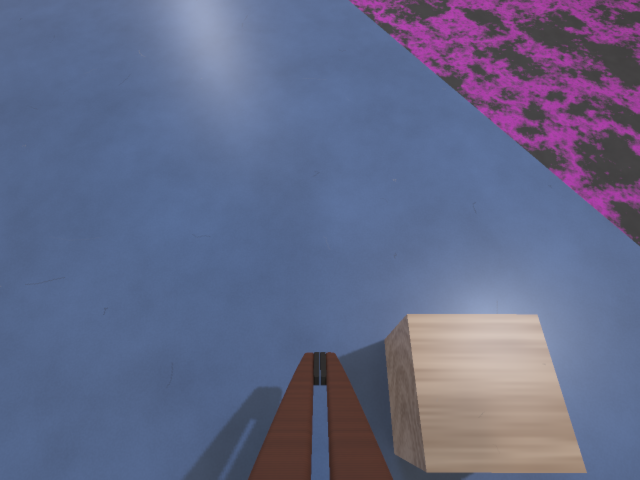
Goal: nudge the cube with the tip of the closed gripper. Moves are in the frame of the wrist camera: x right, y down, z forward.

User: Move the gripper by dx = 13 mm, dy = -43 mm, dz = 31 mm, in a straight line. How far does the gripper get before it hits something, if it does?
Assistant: All the way

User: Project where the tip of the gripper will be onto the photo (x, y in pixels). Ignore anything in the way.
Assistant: (346, 238)

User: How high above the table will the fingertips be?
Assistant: 35 mm

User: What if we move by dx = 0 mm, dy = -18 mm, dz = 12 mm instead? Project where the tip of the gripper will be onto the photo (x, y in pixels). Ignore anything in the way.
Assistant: (319, 300)

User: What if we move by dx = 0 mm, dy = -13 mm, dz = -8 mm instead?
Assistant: (319, 327)

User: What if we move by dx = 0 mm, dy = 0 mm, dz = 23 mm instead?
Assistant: (319, 337)
